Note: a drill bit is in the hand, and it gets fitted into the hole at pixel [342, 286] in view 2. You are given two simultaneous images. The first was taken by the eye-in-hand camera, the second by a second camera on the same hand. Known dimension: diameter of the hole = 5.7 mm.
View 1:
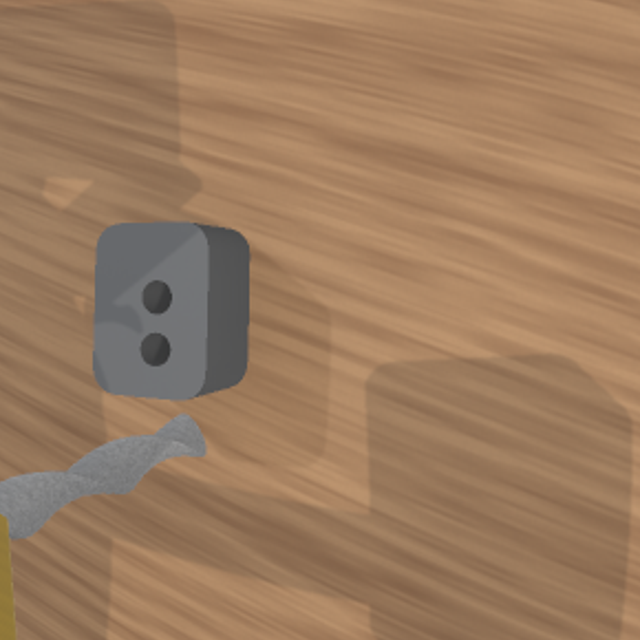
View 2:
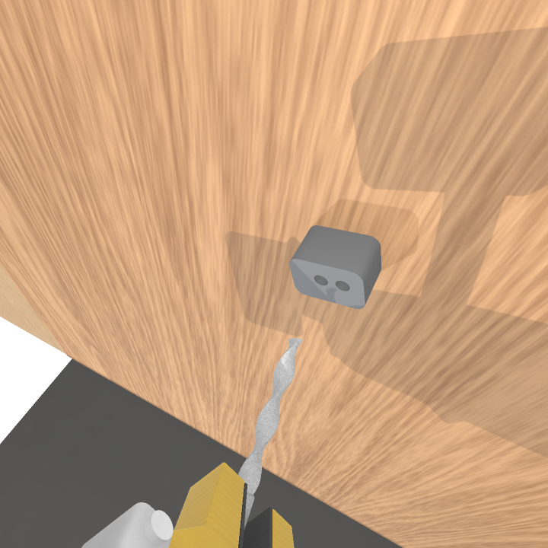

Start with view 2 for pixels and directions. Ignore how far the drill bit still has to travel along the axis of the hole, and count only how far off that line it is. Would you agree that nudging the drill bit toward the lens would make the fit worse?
Yes
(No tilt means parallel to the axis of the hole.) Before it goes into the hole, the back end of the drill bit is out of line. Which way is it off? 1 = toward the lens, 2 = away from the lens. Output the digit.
2
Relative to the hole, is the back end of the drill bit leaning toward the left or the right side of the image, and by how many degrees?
Toward the right side, 9 degrees
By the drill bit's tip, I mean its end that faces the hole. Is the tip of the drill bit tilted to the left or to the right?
The tip is tilted to the left.
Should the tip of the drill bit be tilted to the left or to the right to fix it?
The tip should be tilted to the right.
